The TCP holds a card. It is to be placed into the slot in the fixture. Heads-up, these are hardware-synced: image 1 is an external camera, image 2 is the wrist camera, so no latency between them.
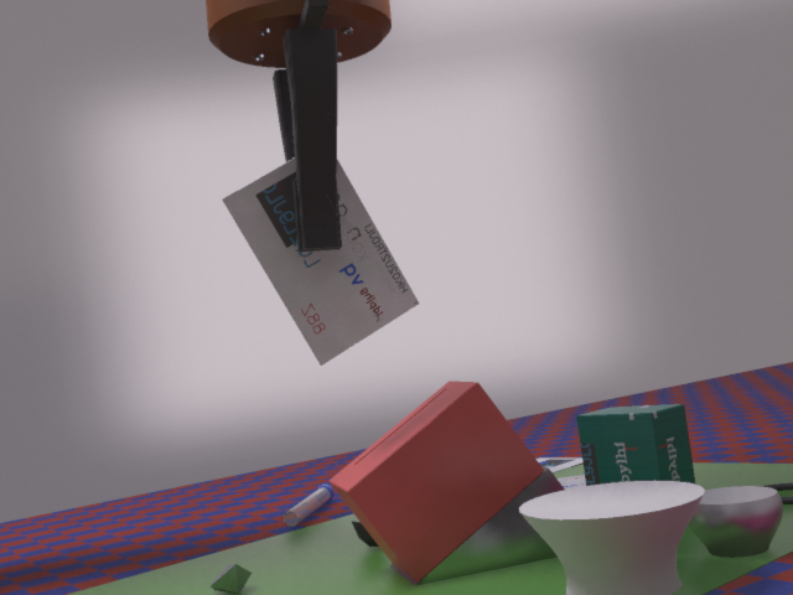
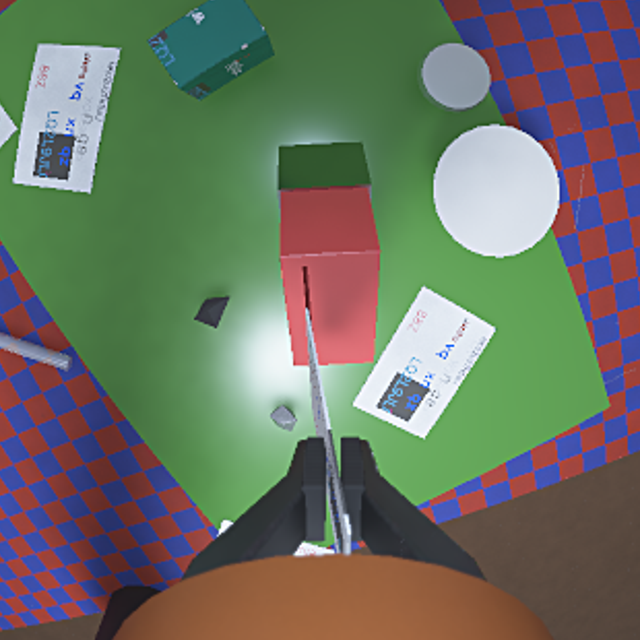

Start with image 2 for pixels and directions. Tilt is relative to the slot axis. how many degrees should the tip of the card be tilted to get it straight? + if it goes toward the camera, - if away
+6°
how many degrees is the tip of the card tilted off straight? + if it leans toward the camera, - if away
-6°
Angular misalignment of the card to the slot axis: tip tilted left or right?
Left
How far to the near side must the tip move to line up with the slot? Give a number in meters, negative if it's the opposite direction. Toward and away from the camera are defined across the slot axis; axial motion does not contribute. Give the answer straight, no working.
-0.0145
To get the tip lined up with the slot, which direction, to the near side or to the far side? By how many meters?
Far side, 0.0145 m
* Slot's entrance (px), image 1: (401, 426)
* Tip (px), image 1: (370, 334)
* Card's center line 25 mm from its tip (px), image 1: (343, 287)
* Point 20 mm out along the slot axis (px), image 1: (374, 391)
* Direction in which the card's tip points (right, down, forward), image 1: [0.49, 0.86, 0.17]
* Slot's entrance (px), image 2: (308, 311)
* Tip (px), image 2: (309, 363)
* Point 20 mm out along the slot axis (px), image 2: (309, 344)
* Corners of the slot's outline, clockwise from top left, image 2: (302, 266), (307, 266), (313, 349), (309, 350)
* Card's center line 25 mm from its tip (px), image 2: (318, 413)
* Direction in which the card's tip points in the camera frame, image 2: [-0.15, -0.77, 0.62]
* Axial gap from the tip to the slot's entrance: 0.0416 m
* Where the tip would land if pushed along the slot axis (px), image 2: (307, 288)
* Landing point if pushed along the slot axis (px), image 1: (425, 406)
